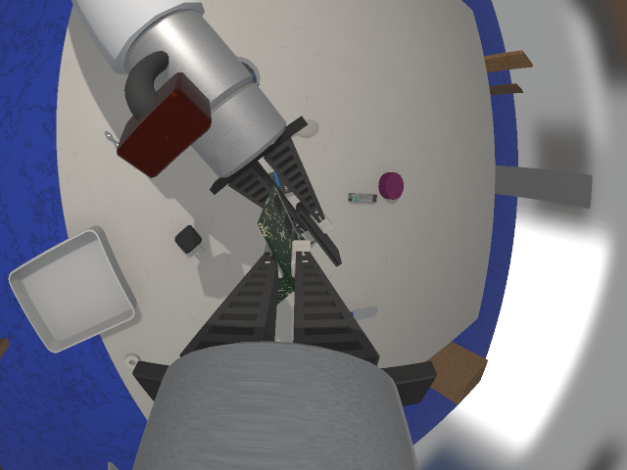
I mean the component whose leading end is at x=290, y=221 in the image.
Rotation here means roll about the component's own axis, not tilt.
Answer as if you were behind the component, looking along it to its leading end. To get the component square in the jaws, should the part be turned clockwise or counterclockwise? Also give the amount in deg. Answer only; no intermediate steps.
Clockwise, 22°

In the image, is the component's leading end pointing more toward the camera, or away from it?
Away
